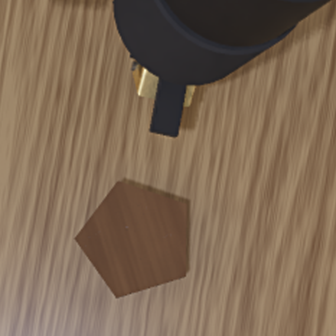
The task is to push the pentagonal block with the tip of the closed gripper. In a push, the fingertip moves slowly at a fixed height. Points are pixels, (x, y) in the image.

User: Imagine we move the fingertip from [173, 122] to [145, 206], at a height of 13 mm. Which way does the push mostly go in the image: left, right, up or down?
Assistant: down

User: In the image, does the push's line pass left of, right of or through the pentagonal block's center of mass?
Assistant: Through it

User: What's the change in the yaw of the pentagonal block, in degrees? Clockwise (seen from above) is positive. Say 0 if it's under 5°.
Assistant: 0
